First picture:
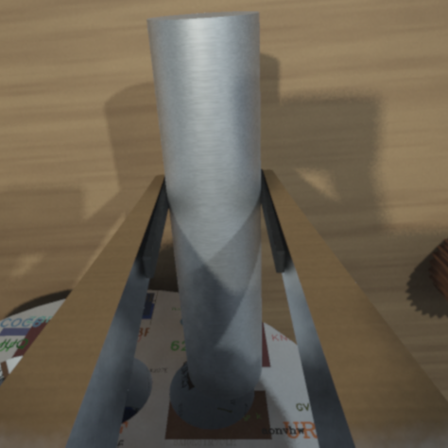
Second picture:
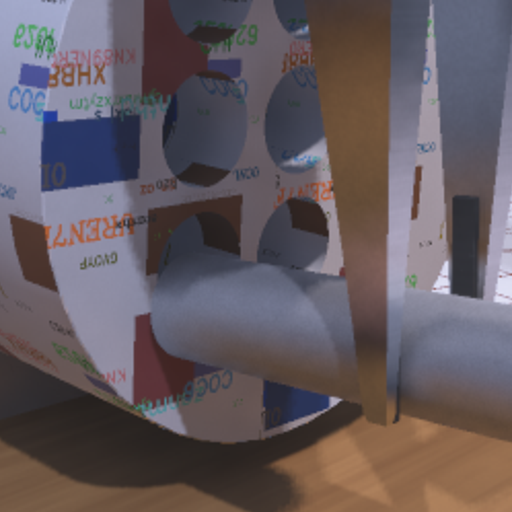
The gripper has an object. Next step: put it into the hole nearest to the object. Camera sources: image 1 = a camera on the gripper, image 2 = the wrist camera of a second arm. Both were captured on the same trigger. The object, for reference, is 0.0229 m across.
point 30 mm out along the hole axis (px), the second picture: (304,301)
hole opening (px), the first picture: (211,388)
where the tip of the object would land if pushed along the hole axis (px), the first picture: (224,367)
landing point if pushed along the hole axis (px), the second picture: (185,303)
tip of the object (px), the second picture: (189,305)
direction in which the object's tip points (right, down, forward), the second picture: [-0.71, -0.12, 0.70]
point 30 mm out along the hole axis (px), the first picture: (209,303)
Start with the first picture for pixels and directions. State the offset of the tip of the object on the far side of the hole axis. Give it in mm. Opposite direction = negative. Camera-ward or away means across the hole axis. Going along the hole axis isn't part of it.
7
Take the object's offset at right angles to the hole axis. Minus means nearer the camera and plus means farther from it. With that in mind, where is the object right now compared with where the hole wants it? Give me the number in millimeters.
+7 mm
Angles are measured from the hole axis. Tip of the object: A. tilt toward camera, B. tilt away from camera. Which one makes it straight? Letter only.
A
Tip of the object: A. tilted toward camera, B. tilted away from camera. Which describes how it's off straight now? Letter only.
B
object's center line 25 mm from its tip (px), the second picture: (278,323)
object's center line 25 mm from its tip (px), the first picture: (221,302)
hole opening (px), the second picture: (200,268)
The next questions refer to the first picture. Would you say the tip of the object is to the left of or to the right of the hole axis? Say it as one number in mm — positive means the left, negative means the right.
-4
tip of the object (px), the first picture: (224,364)
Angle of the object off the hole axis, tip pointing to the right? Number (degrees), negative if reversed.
2
